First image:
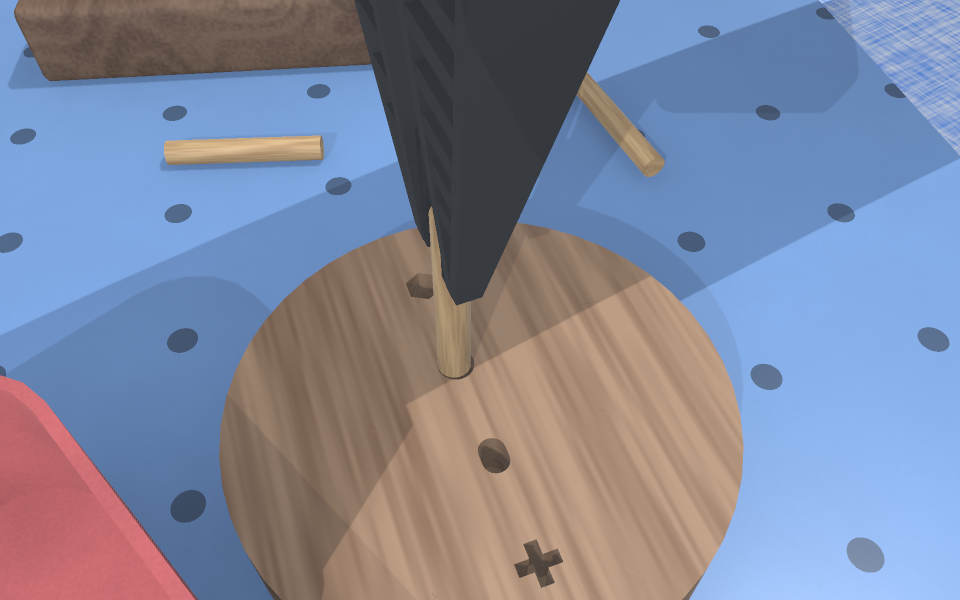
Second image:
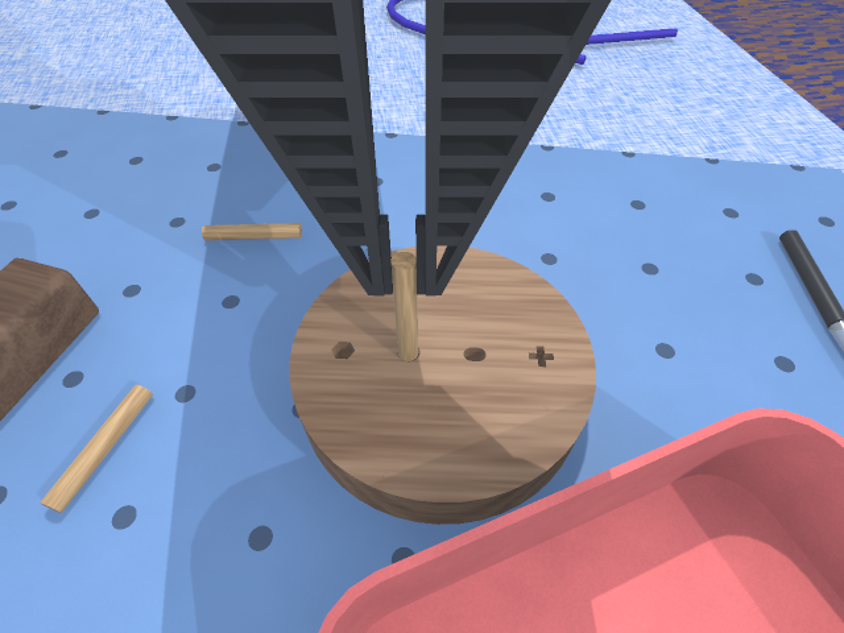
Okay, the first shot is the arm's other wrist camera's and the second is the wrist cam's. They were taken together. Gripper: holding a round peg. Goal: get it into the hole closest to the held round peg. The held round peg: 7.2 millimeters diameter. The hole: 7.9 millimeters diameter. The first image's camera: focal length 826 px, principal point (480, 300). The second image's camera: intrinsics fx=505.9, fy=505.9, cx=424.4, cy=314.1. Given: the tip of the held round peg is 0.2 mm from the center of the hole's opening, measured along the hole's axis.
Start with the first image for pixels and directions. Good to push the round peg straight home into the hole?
Yes. It's lined up and straight, so guide it straight in.
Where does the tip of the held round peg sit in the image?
(454, 363)
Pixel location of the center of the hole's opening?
(456, 364)
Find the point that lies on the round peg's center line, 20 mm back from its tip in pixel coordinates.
(452, 305)
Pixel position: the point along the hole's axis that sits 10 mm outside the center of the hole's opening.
(454, 336)
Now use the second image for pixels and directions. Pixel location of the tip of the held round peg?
(408, 352)
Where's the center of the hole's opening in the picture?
(408, 352)
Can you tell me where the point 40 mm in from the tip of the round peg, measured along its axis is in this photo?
(404, 274)
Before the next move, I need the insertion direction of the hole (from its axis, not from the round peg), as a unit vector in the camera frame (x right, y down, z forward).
[0.00, 0.62, 0.78]
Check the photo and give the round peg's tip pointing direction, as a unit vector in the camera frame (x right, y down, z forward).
[0.00, 0.63, 0.78]
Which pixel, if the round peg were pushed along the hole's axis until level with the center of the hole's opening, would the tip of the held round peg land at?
(408, 353)
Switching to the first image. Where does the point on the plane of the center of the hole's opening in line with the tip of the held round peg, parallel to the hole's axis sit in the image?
(454, 364)
